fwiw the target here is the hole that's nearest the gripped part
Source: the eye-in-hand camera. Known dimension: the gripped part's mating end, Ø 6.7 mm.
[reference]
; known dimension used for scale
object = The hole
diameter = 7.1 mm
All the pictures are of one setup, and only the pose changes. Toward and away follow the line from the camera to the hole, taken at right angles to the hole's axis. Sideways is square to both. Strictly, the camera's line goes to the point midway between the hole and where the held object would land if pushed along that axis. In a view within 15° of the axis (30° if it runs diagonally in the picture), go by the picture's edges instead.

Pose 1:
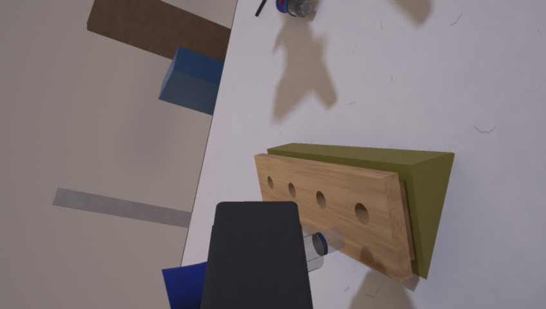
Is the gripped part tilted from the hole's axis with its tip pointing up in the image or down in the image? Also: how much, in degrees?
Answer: down, 1°
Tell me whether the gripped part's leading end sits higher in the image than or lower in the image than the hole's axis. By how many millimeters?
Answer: lower, 4.3 mm
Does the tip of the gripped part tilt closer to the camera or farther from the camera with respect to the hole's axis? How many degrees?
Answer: 0°
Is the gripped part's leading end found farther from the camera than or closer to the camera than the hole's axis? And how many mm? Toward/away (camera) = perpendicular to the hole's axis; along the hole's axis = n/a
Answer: closer, 1.6 mm
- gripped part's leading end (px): (338, 237)
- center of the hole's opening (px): (361, 213)

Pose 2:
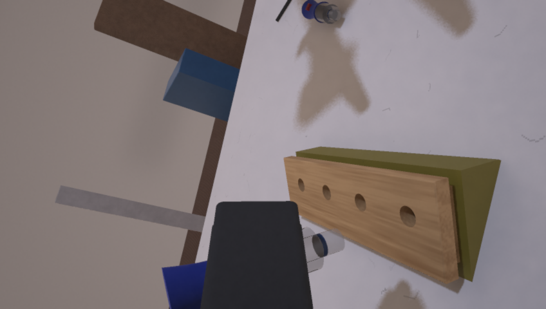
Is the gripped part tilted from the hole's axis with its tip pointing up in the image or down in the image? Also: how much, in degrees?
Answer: 0°
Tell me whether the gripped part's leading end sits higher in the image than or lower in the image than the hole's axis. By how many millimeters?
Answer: higher, 0.1 mm
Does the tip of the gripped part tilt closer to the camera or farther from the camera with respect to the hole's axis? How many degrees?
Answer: 0°
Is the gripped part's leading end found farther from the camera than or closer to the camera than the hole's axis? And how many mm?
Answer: closer, 0.1 mm
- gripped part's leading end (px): (338, 239)
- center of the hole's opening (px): (407, 216)

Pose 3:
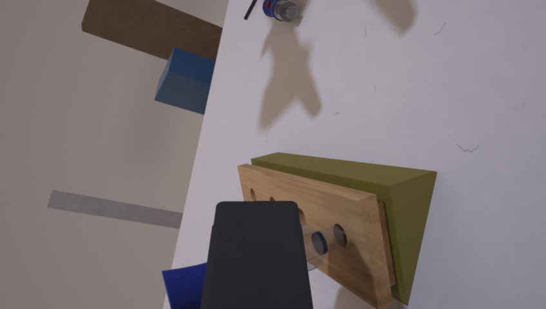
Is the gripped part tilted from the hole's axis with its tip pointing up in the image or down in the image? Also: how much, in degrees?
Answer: 0°
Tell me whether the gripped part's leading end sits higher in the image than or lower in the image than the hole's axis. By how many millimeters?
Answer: 0.0 mm
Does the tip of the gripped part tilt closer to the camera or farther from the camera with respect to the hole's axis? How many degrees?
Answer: 0°
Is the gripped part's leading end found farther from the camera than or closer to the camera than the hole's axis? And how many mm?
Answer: 0.0 mm
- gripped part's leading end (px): (337, 236)
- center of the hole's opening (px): (340, 235)

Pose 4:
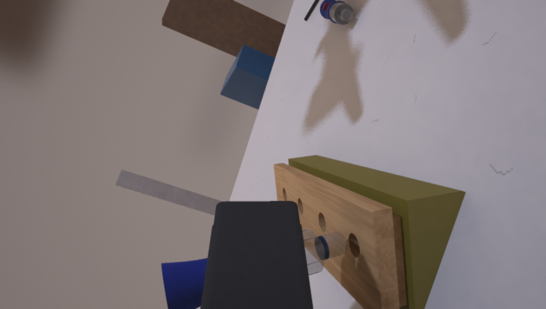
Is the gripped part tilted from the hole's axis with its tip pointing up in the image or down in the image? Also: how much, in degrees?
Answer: up, 4°
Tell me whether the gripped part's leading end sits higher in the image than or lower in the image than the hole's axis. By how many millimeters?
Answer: higher, 1.5 mm
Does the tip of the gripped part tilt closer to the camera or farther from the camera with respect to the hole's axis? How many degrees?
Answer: farther, 4°
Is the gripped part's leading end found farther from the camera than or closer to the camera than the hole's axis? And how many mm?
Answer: farther, 1.3 mm
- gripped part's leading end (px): (341, 242)
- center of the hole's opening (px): (354, 245)

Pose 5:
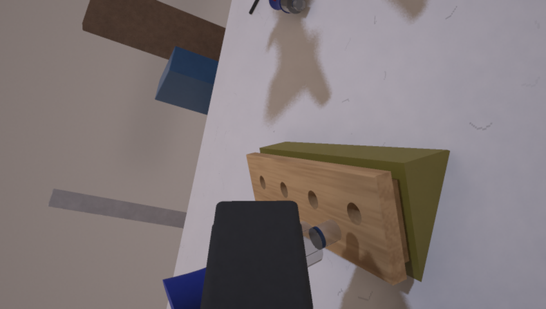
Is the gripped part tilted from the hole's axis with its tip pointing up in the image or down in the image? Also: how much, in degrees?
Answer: up, 5°
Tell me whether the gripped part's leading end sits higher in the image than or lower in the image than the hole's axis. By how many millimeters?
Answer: lower, 2.4 mm
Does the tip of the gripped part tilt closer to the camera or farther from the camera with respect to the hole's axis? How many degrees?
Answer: farther, 1°
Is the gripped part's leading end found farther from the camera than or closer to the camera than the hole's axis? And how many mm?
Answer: farther, 2.3 mm
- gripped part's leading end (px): (334, 229)
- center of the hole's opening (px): (354, 213)

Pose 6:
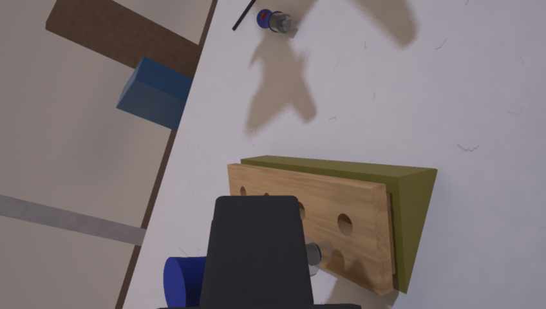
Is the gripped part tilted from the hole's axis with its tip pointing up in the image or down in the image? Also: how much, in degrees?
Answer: down, 3°
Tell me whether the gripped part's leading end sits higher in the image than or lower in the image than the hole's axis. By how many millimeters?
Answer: lower, 5.8 mm
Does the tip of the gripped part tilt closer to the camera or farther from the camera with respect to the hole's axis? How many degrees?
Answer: farther, 9°
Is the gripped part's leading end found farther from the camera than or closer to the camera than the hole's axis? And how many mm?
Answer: farther, 6.2 mm
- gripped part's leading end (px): (327, 250)
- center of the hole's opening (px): (344, 224)

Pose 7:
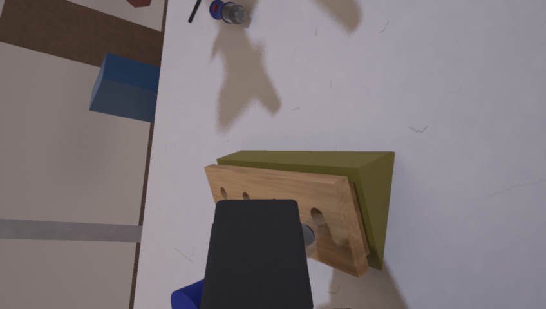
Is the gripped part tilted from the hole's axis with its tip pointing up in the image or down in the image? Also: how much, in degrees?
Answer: up, 5°
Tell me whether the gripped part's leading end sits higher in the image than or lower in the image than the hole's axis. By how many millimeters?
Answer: lower, 2.3 mm
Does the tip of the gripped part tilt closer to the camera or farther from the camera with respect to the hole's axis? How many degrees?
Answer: farther, 13°
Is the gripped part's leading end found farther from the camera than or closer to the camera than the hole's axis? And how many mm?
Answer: closer, 1.7 mm
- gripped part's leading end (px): (316, 226)
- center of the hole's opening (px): (317, 217)

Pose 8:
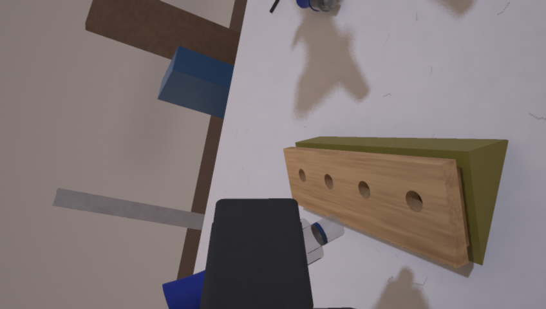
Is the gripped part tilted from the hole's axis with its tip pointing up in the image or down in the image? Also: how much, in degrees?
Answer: up, 7°
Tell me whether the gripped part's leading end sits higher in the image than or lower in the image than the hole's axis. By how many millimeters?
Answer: higher, 1.3 mm
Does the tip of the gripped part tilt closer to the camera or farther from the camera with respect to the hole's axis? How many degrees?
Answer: closer, 7°
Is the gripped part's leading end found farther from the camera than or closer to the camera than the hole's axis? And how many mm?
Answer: farther, 1.1 mm
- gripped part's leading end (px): (337, 224)
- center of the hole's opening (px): (414, 201)
